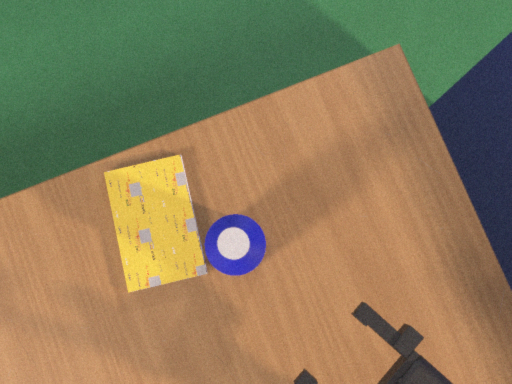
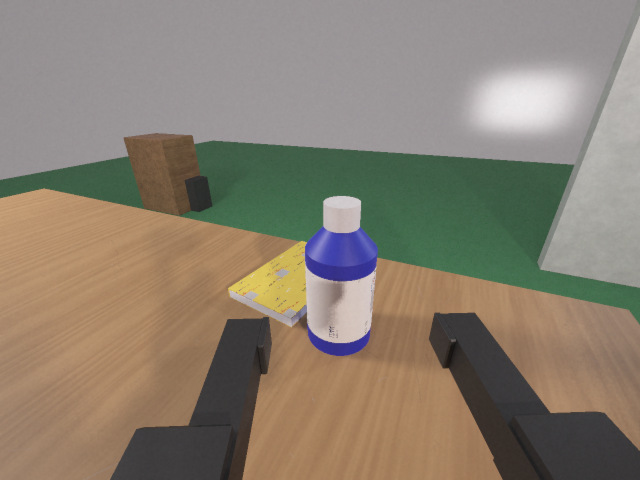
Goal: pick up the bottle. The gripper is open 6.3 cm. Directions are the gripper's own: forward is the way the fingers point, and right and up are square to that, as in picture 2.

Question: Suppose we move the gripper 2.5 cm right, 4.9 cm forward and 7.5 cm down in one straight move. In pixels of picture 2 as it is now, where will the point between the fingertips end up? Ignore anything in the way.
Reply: (374, 359)

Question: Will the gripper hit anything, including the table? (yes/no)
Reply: no
